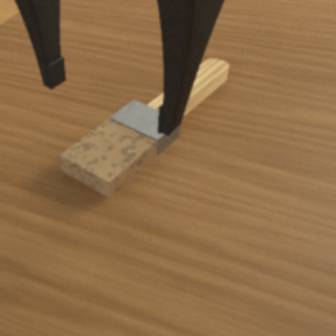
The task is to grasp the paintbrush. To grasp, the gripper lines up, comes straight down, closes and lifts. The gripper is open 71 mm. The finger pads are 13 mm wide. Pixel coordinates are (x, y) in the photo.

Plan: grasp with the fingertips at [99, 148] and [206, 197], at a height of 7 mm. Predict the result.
A finger hits the paintbrush on the way in.
